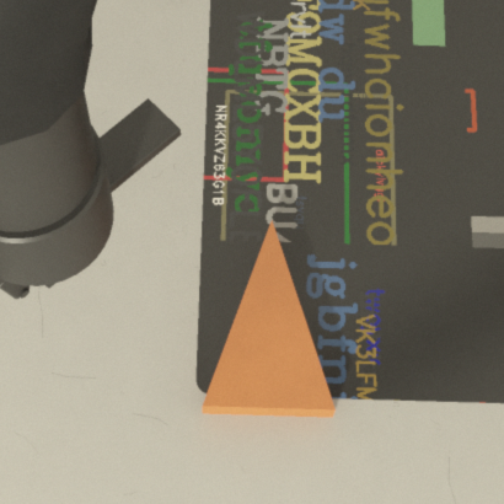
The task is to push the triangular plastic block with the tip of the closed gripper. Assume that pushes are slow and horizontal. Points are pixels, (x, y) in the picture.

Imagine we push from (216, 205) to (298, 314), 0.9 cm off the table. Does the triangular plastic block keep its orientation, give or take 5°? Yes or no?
No
